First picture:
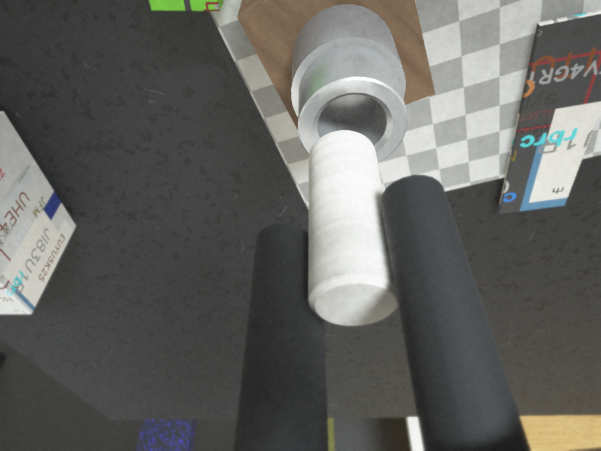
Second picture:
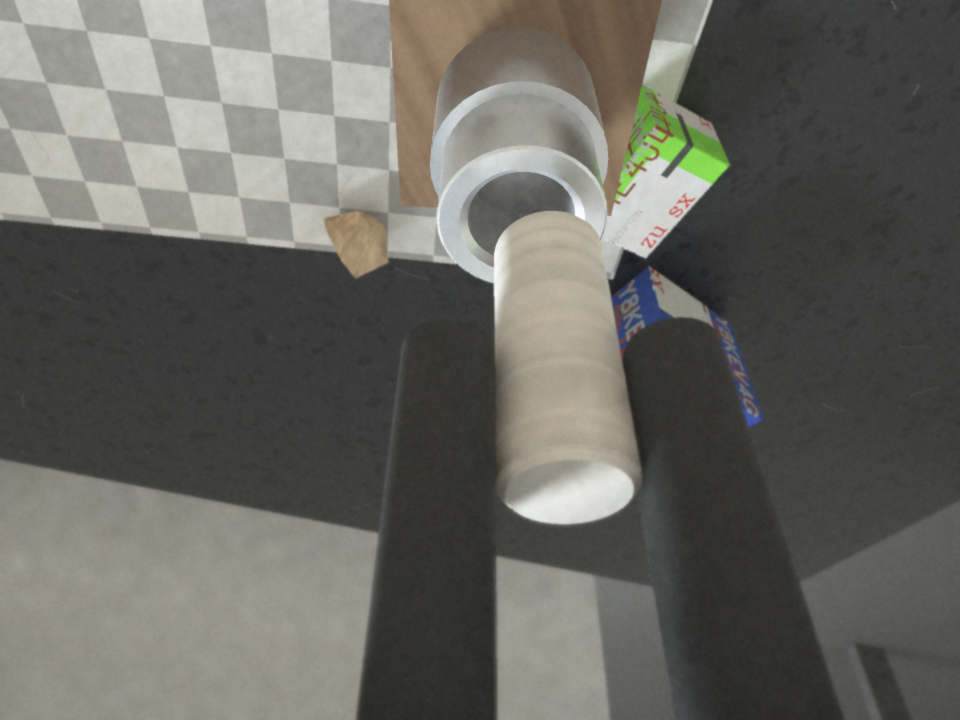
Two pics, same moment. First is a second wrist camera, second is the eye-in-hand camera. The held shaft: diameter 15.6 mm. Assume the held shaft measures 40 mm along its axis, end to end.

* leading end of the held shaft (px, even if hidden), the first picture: [341, 155]
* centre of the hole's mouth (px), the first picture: [352, 129]
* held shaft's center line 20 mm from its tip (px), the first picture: [347, 217]
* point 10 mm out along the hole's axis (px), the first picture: [355, 155]
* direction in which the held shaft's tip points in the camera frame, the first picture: [0.01, -0.74, 0.67]
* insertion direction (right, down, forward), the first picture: [0.01, -0.75, 0.67]
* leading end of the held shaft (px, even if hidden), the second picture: [547, 250]
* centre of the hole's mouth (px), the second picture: [521, 224]
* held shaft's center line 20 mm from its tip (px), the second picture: [556, 351]
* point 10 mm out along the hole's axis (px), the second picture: [523, 265]
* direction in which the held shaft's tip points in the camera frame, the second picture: [0.01, -0.75, 0.66]
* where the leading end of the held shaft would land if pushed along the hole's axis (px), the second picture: [544, 220]
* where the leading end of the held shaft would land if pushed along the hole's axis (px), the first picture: [340, 136]
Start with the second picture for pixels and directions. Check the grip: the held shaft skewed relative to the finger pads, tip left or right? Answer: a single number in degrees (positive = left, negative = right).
0
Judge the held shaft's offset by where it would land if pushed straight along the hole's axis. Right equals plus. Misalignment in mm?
3.6 mm
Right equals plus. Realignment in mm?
-3.6 mm
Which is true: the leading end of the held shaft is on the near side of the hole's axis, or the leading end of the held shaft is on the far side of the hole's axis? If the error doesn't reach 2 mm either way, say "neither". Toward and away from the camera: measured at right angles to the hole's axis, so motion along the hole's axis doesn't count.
neither
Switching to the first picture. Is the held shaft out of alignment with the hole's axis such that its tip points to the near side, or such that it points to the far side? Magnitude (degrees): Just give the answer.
1 degree to the far side
